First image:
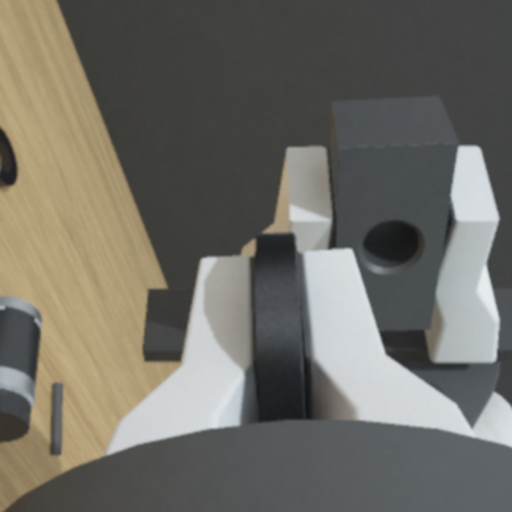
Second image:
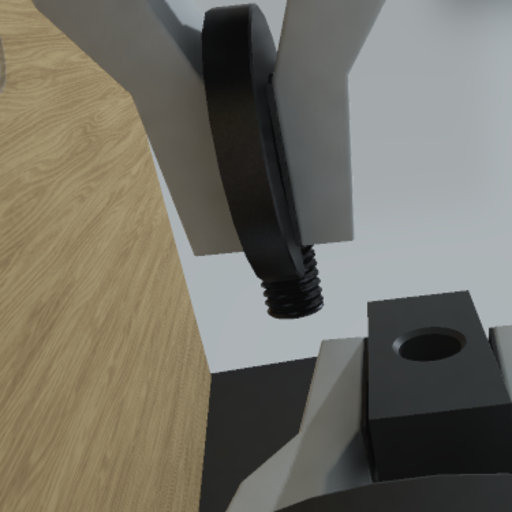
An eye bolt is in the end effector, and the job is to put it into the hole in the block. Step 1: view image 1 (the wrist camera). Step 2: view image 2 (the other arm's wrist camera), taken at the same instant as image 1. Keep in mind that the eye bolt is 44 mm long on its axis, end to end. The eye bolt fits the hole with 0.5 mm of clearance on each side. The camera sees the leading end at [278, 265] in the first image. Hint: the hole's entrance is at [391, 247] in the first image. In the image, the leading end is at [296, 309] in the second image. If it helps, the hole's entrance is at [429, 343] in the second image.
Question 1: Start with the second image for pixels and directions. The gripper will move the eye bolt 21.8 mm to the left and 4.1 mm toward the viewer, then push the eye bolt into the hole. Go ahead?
No. That move goes the wrong way. Tilt the eye bolt's tail end 3.0° toward the viewer, pivoting on its leading end. Move the eye bolt 21.8 mm to the right and 4.1 mm toward the viewer. Then slide it straight in.

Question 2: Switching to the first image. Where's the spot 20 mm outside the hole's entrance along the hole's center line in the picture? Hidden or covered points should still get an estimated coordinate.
[406, 314]

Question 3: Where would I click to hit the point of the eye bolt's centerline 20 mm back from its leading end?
[281, 333]

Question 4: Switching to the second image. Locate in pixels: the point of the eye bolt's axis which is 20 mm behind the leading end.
[272, 189]

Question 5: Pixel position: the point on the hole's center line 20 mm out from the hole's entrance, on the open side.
[419, 230]

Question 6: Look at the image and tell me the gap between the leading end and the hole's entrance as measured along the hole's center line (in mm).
8.0

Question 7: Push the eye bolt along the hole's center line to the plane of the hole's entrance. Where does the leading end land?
[305, 350]

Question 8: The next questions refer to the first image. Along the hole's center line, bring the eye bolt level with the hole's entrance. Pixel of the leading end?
[278, 240]

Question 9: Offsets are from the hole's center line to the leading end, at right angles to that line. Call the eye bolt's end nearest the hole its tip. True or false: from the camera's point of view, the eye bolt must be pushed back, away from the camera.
True
